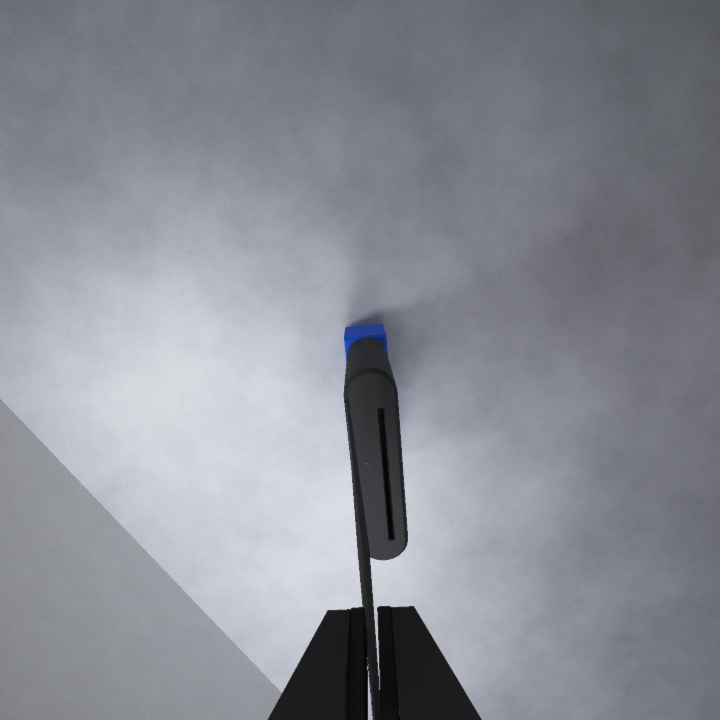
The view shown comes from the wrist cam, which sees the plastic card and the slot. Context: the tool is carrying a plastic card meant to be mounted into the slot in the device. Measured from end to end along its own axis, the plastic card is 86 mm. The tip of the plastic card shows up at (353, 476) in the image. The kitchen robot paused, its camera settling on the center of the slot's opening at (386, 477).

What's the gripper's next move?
Tilt the plastic card's tail end 3 degrees to the left and 6 degrees away from the viewer, pivoting on its leading end. Move the plastic card 11.8 mm to the right and 10.8 mm away from the viewer. Then push it straight in.
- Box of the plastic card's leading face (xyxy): [346, 402, 359, 548]
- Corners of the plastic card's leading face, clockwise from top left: (346, 402), (348, 402), (359, 548), (357, 548)
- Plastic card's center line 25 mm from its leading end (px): (356, 513)
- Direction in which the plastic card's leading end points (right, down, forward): [-0.06, -0.14, 0.99]
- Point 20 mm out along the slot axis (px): (390, 507)
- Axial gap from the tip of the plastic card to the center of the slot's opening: 17.5 mm
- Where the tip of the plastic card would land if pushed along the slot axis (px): (353, 453)
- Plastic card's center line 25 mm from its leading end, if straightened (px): (352, 522)
